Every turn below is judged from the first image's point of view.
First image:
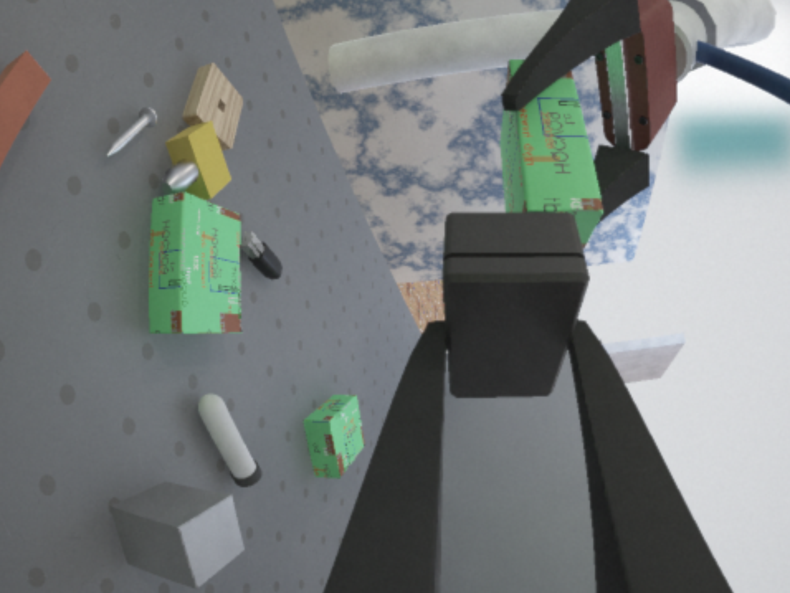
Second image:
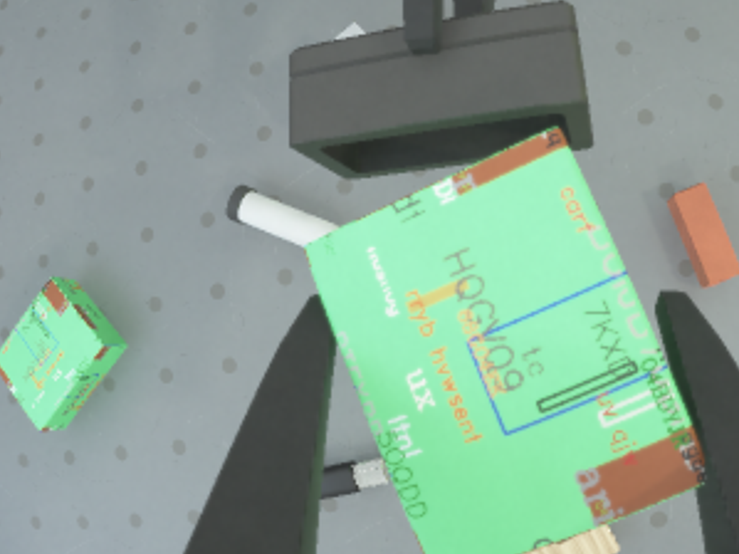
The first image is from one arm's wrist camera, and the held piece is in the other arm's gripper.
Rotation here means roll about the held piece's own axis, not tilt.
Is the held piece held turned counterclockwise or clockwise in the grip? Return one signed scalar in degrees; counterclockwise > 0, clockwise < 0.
-16
